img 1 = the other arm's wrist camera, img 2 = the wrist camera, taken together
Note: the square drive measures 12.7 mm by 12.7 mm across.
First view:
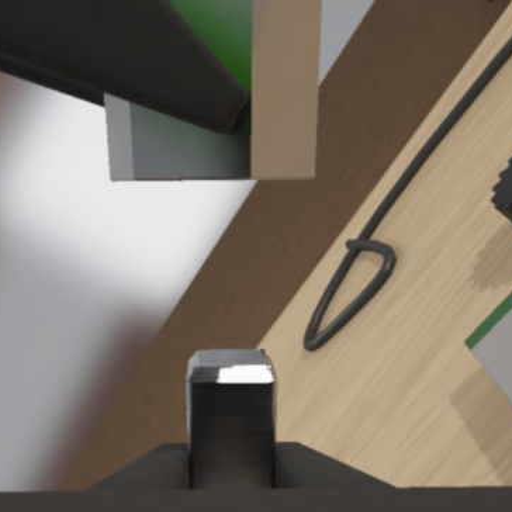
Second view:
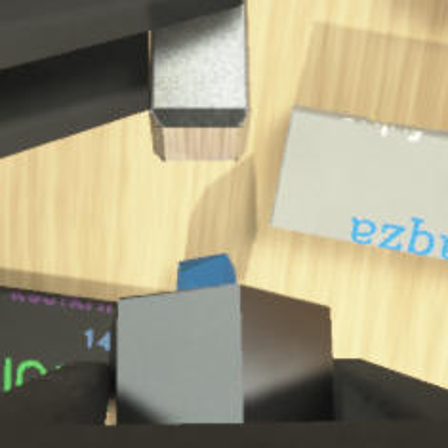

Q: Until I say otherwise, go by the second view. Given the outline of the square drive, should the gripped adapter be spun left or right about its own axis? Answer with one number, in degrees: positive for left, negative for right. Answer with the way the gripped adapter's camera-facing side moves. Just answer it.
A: 9.6
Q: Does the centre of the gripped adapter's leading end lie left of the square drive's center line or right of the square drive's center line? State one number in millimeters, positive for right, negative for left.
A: 1.5
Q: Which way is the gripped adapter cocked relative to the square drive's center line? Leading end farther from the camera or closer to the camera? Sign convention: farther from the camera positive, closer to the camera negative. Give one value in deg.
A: 0.0
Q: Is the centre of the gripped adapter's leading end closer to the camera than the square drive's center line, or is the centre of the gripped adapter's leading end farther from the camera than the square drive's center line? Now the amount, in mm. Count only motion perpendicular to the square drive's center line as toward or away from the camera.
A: 2.7 mm closer
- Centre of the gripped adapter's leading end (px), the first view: (209, 180)
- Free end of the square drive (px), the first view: (230, 357)
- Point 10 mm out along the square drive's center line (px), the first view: (230, 288)
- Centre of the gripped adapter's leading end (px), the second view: (215, 317)
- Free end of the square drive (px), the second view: (200, 144)
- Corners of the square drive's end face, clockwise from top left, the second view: (157, 125), (242, 124), (239, 162), (161, 163)
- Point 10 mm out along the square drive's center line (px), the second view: (201, 217)
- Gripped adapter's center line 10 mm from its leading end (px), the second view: (216, 400)
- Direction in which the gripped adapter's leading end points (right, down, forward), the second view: [-0.02, -0.97, 0.25]
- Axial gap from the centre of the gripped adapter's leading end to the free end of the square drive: 24.0 mm
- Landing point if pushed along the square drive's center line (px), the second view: (212, 134)
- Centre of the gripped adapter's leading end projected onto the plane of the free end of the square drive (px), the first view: (211, 355)
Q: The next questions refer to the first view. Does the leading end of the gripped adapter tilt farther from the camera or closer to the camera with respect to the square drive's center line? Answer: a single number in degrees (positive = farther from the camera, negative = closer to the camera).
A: 0.0
